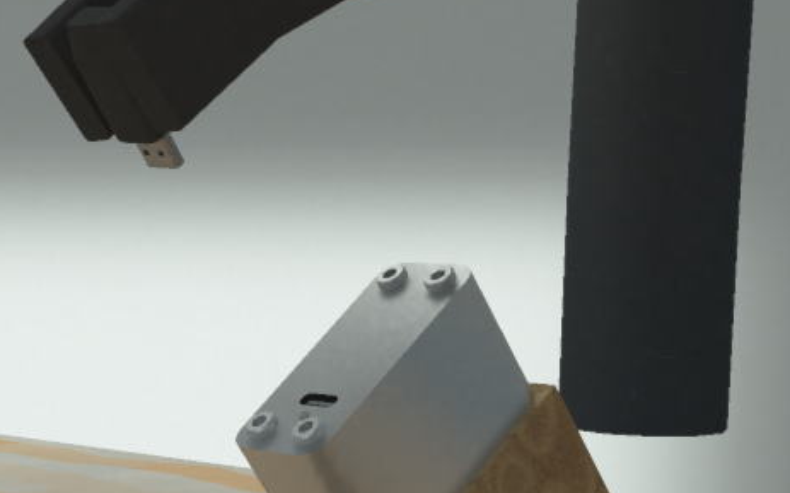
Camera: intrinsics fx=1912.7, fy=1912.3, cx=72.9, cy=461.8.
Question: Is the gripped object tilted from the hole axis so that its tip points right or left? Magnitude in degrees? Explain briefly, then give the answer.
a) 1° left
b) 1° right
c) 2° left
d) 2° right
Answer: Tip at (166, 164)
20 mm back along its center line: (114, 66)
If it were straight, that would be at (108, 66)
The difference has a component of 5.0 px right
At about 6.15 px/mm, that's 5.0 / 6.15 = 0.8 mm
Its back end leans asin(0.8 / 20) = 2° that way, so its tip points left
Answer: c

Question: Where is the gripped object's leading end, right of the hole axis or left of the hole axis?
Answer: Left

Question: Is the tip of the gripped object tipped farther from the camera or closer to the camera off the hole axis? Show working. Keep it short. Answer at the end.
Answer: If it were straight, the gripped object would be seen about 68° from end-on
It's seen about 65° from end-on
Its back end leans 68 - 65 = 3° closer to the camera, so its tip points farther from the camera
Answer: Farther

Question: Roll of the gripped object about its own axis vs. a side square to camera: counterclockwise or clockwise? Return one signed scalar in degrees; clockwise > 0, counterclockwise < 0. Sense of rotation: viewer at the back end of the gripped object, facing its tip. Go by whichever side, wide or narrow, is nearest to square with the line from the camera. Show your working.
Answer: Across its tip, its midline runs from (162, 168) to (171, 159)
Square to the camera, that would run from (159, 168) to (173, 160)
So it's rolled about 35° counterclockwise
Answer: -35
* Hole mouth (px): (318, 400)
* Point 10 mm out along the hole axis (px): (294, 358)
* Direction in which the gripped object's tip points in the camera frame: [0.45, 0.72, 0.53]
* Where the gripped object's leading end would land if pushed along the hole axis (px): (309, 408)
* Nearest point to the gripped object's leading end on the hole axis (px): (176, 155)
